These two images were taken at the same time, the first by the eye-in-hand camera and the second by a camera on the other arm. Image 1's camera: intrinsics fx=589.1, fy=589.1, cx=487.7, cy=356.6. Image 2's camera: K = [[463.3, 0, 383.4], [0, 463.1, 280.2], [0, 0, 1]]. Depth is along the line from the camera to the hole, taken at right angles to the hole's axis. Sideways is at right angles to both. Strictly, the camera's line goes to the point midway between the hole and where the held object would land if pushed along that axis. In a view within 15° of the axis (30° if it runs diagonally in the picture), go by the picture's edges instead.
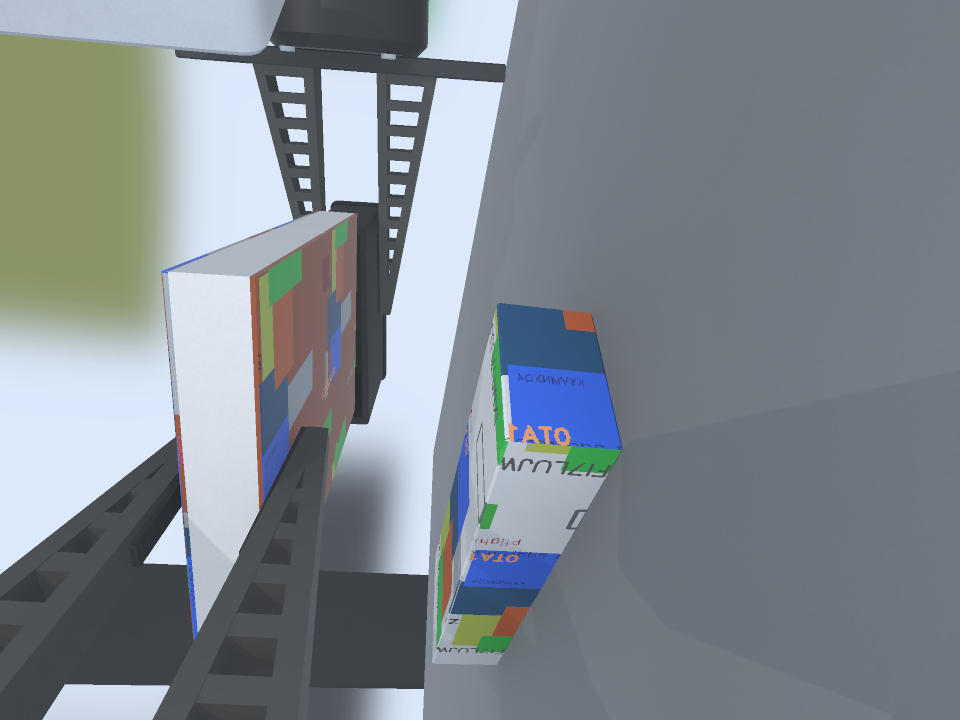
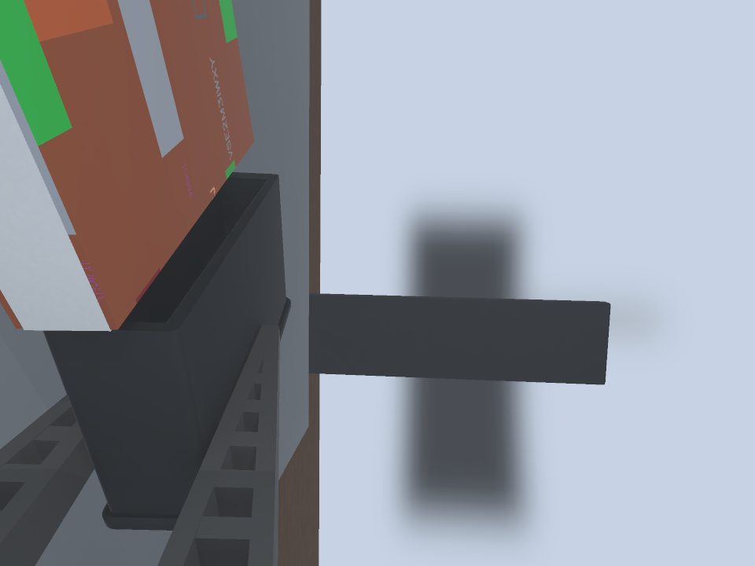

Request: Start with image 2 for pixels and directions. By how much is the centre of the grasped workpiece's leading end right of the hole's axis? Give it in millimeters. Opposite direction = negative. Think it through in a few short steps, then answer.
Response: Tip at (174, 205), hole at (199, 224)
Gap along the axis ≈ 8.0 mm
Pushed straight in, it lands at (181, 242)
Its miss has a component of 21.1 px left
Scale that way ≈ 4.96 px/mm
Offset = 21.1 / 4.96 = 4.3 mm
So: -4.3

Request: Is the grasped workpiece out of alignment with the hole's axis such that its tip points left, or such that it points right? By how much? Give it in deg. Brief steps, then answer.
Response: Tip at (174, 205)
30 mm back along its center line: (127, 36)
If it were straight, that would be at (144, 35)
The difference has a component of 17.5 px left
At about 6.76 px/mm, that's 17.5 / 6.76 = 2.6 mm
Its tail end leans asin(2.6 / 30) = 5° that way, so its tip points right
So: Right, 5°

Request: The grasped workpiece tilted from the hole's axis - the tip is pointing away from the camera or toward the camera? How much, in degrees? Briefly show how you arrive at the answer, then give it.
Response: If it were straight, the grasped workpiece would be seen about 71° from end-on
It's seen about 66° from end-on
Its tail end leans 71 - 66 = 5° toward the camera, so its tip points away from the camera
So: Away, 5°

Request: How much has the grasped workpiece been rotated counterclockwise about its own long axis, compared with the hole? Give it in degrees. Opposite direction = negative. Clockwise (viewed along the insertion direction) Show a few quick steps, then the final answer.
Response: Across its tip, its midline runs from (140, 205) to (208, 205)
Matched to the hole, that would run from (140, 205) to (209, 205)
So it's rolled about 1° clockwise
So: -1

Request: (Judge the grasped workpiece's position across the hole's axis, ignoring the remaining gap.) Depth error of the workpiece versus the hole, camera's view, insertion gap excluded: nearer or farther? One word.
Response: nearer

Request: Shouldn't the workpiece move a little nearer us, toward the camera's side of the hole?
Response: No

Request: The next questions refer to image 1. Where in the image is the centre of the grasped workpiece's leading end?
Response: (337, 315)

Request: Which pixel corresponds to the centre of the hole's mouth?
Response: (340, 332)

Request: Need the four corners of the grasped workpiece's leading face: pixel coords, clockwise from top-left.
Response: (317, 210), (357, 213), (354, 409), (319, 408)

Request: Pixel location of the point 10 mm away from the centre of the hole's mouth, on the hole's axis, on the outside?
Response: (335, 342)

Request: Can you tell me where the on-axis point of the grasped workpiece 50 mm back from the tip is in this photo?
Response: (311, 357)

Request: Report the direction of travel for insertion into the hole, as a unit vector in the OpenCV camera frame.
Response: [-0.03, -0.40, 0.91]

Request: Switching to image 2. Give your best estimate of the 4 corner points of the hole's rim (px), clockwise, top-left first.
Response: (68, 316), (218, 174), (267, 176), (164, 319)

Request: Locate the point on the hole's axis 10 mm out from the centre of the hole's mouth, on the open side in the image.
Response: (193, 181)

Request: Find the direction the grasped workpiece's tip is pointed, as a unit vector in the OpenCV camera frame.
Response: [0.00, 0.82, 0.58]

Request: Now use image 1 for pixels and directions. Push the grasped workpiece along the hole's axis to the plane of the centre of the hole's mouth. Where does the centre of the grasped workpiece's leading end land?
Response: (341, 308)

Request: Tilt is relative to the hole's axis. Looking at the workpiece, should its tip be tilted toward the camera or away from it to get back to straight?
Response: toward
